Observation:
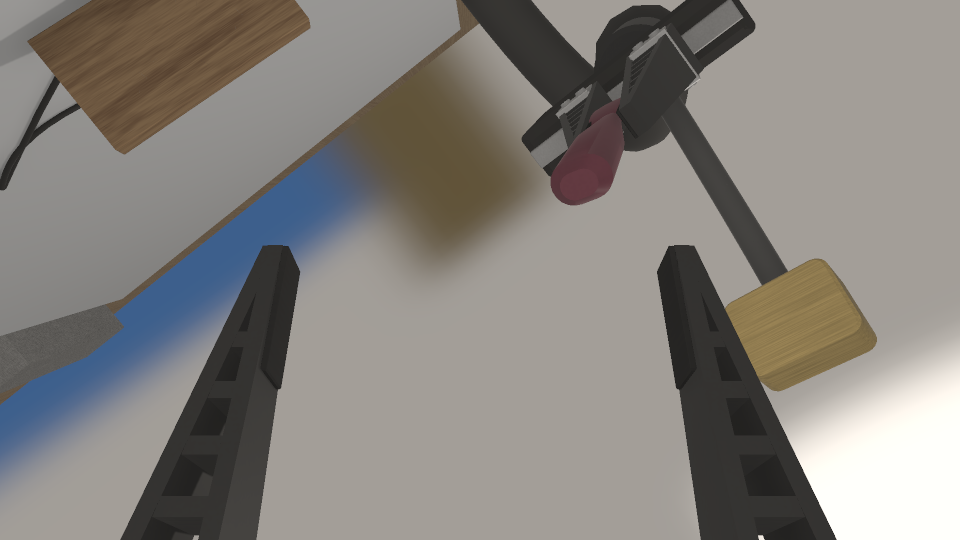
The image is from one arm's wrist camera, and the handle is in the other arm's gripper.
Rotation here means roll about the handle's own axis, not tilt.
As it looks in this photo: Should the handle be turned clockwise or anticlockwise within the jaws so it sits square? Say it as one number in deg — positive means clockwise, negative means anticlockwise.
-14
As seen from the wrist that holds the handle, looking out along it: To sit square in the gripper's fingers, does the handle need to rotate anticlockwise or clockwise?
clockwise
